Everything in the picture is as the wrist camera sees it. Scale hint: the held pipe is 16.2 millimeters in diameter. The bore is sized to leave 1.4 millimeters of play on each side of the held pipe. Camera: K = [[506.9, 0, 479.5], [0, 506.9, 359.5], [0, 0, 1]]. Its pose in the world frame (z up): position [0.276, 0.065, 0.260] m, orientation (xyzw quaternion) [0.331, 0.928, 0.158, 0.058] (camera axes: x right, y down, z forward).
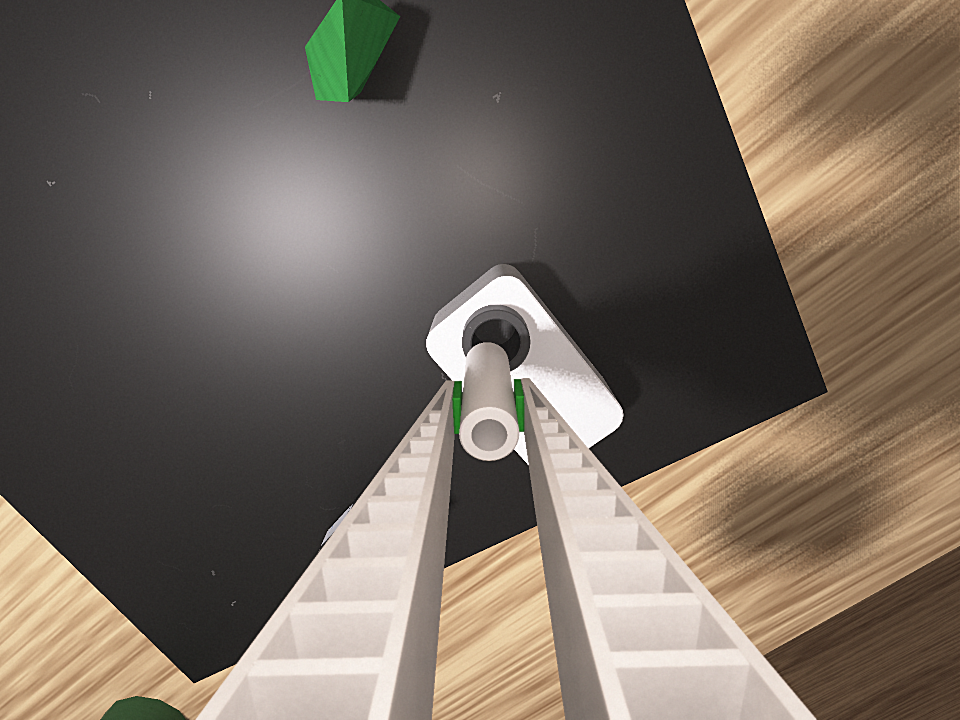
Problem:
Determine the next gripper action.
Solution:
Move the held pipe 3.9 mm right and 4.4 mm toward the camera. Then push it straight in.
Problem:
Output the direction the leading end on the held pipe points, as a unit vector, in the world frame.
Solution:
[0.00, 0.00, -1.00]
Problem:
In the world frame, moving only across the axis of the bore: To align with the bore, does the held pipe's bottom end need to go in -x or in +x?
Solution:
-x
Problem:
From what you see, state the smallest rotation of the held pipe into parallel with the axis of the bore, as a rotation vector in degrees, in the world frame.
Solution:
[0, 0, 0]
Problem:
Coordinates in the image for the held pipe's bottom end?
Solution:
[487, 362]
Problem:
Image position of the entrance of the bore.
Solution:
[496, 343]
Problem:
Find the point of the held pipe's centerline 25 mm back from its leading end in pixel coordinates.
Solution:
[487, 388]
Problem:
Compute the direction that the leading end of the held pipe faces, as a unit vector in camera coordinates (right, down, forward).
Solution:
[0.00, -0.33, 0.94]
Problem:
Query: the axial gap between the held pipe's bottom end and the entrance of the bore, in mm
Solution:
9.6
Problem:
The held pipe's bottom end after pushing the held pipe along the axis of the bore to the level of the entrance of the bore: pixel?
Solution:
[486, 354]
